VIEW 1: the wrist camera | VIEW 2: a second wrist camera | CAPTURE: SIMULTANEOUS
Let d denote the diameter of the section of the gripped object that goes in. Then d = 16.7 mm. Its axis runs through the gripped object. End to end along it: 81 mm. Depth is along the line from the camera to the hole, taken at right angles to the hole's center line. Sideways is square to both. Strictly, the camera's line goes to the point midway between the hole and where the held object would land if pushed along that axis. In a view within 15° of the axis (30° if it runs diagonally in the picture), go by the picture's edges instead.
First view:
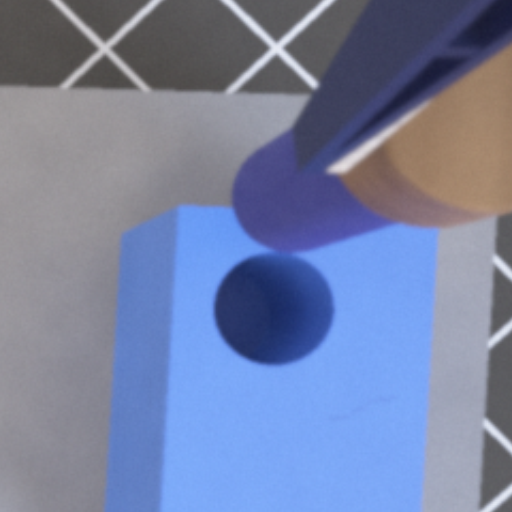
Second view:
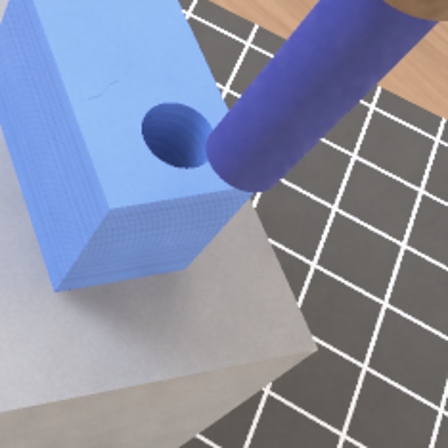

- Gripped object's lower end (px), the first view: (293, 195)
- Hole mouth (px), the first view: (273, 308)
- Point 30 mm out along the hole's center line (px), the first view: (333, 300)
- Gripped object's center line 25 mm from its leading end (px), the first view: (339, 174)
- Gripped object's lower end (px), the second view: (244, 157)
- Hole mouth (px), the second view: (178, 134)
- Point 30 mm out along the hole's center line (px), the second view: (228, 64)
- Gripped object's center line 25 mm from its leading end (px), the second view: (300, 94)
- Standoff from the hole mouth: 17 mm
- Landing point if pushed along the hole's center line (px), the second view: (214, 192)
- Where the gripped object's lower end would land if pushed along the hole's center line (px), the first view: (262, 207)
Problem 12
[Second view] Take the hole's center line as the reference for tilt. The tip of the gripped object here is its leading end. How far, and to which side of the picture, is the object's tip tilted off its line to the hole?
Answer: 2° to the left
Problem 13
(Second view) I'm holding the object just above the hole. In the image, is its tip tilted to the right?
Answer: No
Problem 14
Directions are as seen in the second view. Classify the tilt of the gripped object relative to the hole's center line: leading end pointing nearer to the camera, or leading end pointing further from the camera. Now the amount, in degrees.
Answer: 2 degrees nearer
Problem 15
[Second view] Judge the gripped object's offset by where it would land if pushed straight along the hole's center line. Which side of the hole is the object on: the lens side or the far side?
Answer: the lens side
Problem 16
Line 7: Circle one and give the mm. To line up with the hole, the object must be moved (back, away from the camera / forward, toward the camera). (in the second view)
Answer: Back, away from the camera, 7 mm
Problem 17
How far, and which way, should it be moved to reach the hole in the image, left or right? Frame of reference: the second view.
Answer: 14 mm left
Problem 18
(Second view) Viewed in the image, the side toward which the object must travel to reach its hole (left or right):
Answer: Left
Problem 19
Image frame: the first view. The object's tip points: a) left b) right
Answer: b
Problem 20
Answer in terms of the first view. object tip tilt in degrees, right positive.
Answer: 3
